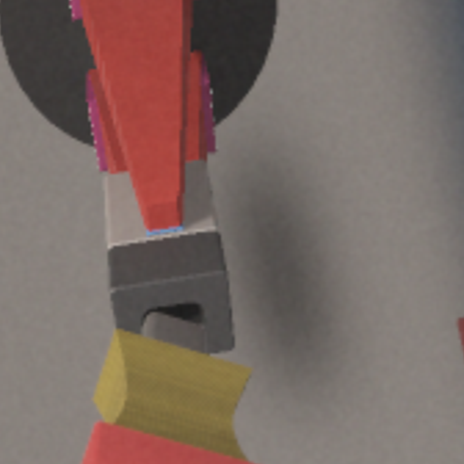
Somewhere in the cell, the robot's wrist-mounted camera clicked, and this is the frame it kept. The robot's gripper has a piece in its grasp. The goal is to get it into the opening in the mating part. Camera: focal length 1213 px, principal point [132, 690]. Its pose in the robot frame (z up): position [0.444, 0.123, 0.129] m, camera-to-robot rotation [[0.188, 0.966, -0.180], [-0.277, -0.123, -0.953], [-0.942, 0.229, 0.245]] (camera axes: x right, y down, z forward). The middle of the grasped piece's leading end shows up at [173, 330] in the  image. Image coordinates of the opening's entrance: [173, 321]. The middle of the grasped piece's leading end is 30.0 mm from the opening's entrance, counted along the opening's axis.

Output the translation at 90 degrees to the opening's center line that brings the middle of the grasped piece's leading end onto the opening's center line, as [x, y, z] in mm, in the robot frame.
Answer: [8.7, -13.0, 3.1]
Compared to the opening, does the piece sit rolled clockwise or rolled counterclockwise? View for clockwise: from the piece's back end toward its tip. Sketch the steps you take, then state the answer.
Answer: Across its tip, its midline runs from [145, 322] to [201, 339]
Matched to the opening, that would run from [144, 334] to [203, 327]
So it's rolled about 25° clockwise
Final answer: Clockwise
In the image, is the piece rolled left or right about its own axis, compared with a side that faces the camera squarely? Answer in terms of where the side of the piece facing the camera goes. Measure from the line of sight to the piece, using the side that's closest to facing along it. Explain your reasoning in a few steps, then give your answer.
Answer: Across its tip, its midline runs from [145, 322] to [201, 339]
Square to the camera, that would run from [144, 329] to [203, 331]
So it's rolled about 16° right
Final answer: Right
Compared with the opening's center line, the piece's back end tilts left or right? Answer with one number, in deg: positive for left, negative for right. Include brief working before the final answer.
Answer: Tip at [173, 330]
20 mm back along its center line: [170, 415]
If it were straight, that would be at [183, 414]
The difference has a component of 13.1 px left
At about 7.96 px/mm, that's 13.1 / 7.96 = 1.6 mm
Its back end leans asin(1.6 / 20) = 5° that way, so its tip points right
Final answer: 5
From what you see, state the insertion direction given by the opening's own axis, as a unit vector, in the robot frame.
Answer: [-0.83, -0.55, 0.04]
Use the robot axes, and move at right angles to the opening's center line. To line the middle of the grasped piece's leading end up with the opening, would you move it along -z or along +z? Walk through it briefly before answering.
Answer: Move right ≈ 0.2 mm, along [0.08, -0.19, -0.98]
Move to the far side ≈ 16.0 mm, along [0.55, -0.81, 0.21]
z: 0.2 × -0.98 + 16.0 × 0.21 = 3.2 mm
Final answer: +z
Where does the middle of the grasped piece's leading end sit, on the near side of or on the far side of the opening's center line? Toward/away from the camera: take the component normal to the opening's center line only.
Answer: Near side
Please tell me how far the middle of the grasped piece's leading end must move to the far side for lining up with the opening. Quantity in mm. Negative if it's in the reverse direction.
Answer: 16.0
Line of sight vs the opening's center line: 30°
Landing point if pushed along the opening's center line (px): [161, 228]
